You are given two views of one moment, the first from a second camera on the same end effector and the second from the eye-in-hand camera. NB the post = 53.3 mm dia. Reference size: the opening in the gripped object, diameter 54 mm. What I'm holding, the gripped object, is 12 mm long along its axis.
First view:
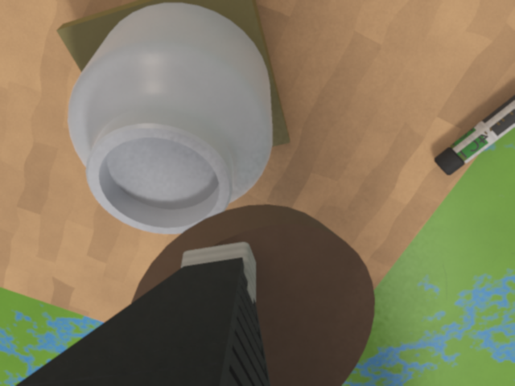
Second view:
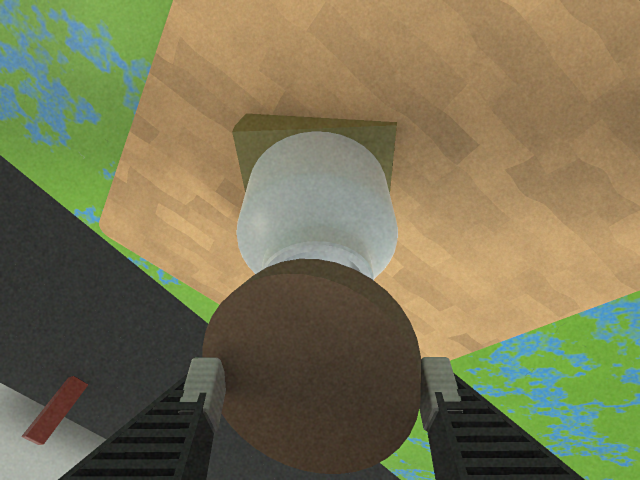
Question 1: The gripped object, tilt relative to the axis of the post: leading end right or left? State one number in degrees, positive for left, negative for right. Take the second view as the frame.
-15
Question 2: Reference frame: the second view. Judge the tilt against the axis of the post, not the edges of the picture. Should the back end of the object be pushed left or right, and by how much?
Right, 15°
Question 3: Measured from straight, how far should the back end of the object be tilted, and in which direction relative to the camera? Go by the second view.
26°, away from the camera
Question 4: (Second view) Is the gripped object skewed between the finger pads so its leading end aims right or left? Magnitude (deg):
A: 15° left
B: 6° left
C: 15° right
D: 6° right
C
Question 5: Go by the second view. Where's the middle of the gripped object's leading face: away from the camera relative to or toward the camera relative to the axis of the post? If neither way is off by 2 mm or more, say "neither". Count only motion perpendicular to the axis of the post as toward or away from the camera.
Toward
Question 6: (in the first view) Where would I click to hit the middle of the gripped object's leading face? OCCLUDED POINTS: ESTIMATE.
(248, 312)
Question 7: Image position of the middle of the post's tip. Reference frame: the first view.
(160, 187)
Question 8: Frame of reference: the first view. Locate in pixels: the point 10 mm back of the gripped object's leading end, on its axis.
(262, 337)
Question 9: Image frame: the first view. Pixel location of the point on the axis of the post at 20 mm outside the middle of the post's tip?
(149, 226)
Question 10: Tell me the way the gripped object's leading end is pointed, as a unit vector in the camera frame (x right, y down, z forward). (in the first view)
[-0.36, -0.32, 0.88]
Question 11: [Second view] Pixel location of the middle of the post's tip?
(317, 285)
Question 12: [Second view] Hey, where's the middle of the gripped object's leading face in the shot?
(316, 354)
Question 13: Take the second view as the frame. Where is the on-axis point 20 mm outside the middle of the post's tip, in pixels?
(316, 320)
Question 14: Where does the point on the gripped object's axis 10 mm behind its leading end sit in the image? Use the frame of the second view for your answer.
(306, 375)
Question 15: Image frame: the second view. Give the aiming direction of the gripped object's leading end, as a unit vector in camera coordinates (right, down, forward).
[0.25, -0.26, 0.93]
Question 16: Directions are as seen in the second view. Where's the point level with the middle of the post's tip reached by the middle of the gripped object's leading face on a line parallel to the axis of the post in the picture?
(317, 229)
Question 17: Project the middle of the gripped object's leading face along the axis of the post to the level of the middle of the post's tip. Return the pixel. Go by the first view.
(249, 171)
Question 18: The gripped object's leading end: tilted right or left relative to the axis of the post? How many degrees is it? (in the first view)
Left, 16°
